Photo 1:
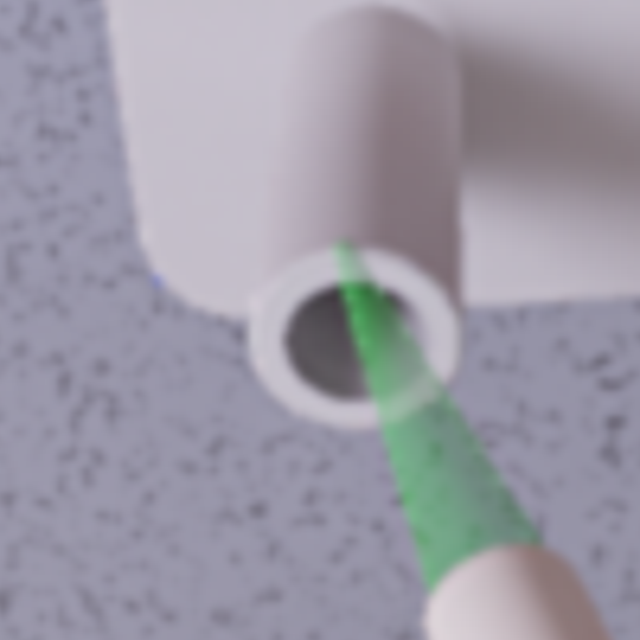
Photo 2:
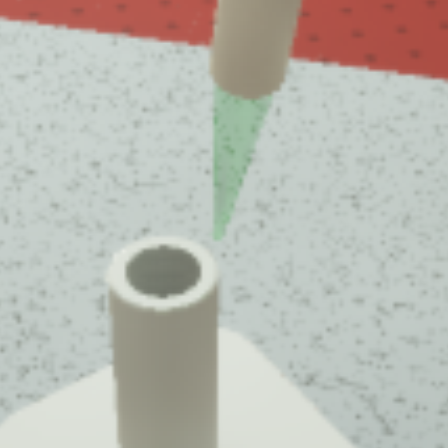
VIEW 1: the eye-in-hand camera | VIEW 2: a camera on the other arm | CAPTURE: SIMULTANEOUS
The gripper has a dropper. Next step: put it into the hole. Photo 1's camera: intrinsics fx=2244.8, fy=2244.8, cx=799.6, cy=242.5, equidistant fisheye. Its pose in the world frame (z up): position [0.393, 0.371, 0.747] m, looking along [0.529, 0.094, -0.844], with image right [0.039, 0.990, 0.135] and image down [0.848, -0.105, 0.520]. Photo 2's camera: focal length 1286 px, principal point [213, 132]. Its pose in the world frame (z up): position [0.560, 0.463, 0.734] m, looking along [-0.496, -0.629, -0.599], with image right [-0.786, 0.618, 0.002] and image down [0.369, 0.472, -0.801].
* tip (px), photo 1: [344, 248]
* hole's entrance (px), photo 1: [356, 343]
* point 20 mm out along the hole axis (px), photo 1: [348, 513]
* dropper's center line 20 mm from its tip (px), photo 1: [421, 422]
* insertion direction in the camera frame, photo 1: [-0.14, -0.52, 0.84]
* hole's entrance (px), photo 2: [163, 271]
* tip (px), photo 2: [217, 235]
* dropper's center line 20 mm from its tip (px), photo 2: [232, 154]
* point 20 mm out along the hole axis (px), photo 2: [160, 160]
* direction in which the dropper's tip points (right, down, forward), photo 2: [-0.09, 0.61, 0.79]
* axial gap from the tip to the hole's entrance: 2.0 mm
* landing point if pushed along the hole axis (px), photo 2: [217, 246]
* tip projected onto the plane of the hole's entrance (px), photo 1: [345, 233]
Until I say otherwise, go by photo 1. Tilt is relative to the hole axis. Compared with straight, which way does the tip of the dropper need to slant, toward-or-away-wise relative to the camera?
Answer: Away from the camera
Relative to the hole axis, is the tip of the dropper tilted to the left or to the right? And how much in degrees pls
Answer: 16 degrees left
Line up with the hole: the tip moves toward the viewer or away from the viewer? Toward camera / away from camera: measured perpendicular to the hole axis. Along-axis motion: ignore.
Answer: away
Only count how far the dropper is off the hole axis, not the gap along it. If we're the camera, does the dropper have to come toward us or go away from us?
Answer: away from us
